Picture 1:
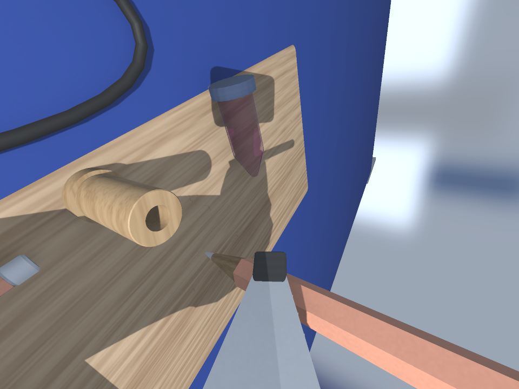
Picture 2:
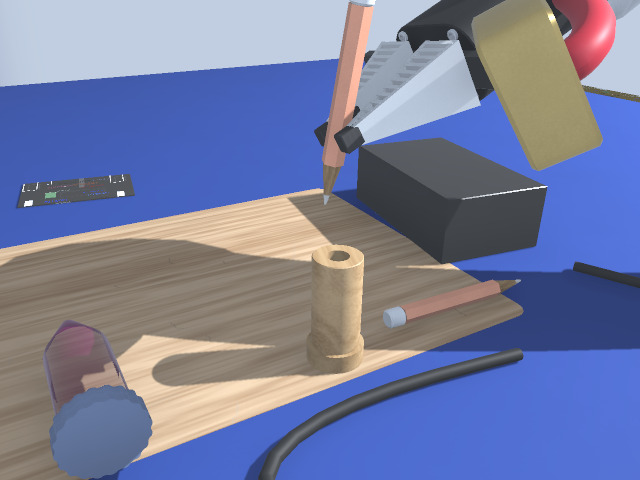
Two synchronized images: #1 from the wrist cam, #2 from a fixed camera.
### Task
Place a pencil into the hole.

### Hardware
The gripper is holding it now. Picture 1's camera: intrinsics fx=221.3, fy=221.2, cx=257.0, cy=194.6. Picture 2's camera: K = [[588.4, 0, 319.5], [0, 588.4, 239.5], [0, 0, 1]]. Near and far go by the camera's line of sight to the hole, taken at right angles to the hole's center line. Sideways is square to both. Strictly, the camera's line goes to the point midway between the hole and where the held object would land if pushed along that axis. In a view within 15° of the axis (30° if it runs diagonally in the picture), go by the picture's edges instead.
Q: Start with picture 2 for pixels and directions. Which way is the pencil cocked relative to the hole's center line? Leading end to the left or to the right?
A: left
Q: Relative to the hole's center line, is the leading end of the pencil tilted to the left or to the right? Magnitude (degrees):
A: 8° left
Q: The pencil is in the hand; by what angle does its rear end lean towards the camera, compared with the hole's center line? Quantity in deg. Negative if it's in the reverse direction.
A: 4
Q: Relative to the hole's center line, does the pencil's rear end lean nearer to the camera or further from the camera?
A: nearer
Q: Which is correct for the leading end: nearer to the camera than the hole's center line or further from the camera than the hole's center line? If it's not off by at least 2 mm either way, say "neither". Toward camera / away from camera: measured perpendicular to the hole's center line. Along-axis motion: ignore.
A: further
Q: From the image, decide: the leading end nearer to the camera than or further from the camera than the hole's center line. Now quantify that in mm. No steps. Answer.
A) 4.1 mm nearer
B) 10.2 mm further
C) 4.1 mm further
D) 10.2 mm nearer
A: B
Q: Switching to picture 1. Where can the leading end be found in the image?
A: x=206, y=252
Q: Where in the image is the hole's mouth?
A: x=158, y=218
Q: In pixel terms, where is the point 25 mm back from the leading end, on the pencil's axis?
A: x=255, y=277
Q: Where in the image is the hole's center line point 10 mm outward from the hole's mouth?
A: x=174, y=224
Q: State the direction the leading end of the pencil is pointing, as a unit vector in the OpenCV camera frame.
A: [-0.76, -0.13, 0.64]
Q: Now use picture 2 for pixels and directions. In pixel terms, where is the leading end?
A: x=325, y=204
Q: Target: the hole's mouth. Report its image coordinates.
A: x=337, y=255
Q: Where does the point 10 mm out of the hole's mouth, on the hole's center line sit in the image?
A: x=338, y=235
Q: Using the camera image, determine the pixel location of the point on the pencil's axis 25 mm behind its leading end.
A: x=334, y=152
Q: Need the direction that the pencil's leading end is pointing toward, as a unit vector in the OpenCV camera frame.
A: [-0.16, 0.86, 0.49]
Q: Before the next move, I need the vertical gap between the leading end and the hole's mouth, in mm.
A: 20.4
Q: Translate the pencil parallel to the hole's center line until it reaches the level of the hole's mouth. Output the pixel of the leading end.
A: x=324, y=245
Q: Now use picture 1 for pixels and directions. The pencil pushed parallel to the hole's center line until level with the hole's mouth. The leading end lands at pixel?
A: x=171, y=237
